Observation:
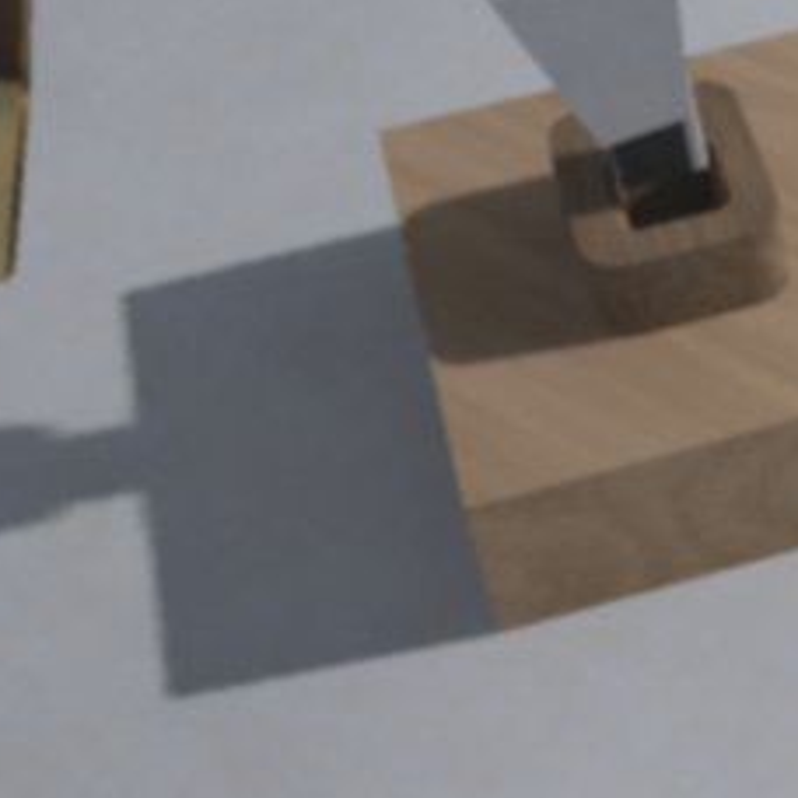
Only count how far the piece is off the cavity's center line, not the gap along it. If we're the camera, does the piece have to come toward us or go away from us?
toward us
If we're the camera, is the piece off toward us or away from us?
away from us
